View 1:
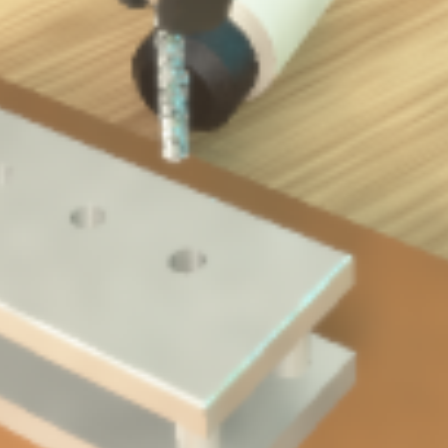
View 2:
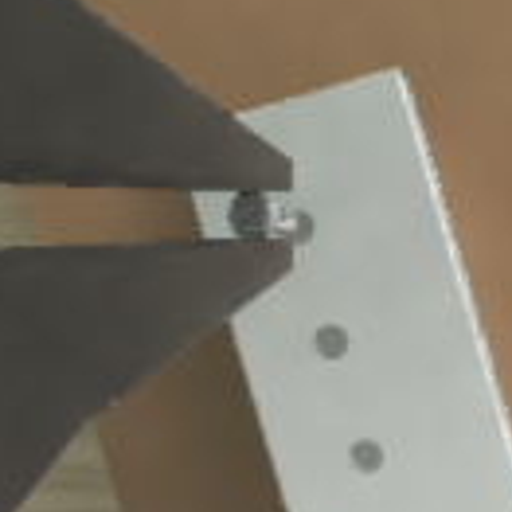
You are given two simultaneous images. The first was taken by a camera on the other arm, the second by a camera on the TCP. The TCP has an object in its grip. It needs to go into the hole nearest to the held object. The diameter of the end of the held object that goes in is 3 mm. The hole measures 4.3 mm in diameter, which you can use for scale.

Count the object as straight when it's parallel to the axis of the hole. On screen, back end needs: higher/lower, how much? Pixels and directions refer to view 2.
Lower, 2°
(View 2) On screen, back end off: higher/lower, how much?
Higher, 2°
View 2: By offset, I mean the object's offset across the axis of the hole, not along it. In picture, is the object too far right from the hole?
Yes
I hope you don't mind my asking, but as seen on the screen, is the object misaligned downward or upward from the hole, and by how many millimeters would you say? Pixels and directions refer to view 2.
Upward, 0.8 mm
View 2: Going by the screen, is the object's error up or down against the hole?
The error is up on the screen.
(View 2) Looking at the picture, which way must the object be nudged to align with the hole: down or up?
Down
